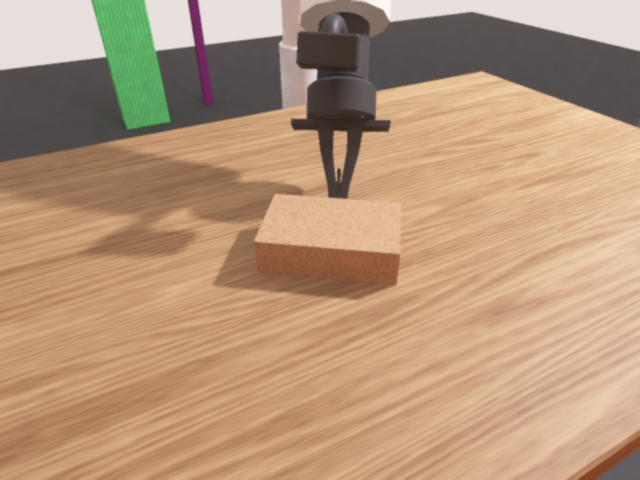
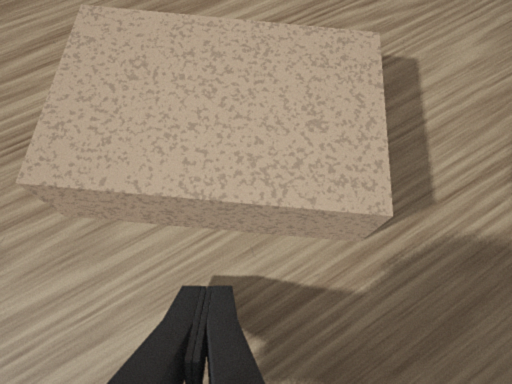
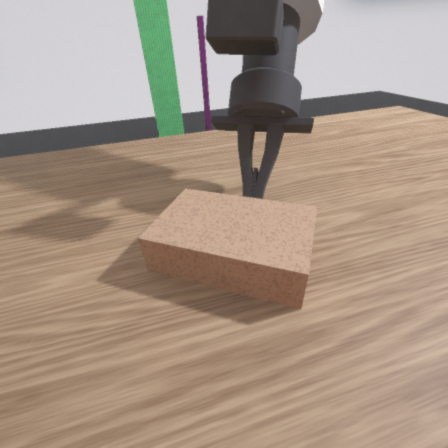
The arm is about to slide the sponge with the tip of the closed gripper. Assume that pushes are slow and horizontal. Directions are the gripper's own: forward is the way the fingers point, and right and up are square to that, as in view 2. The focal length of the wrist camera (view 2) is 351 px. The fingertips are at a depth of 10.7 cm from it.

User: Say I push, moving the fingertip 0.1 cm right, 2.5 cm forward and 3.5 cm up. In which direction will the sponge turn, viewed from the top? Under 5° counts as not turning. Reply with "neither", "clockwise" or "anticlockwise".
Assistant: neither

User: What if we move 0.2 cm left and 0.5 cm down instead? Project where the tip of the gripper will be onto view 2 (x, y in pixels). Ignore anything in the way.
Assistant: (200, 316)
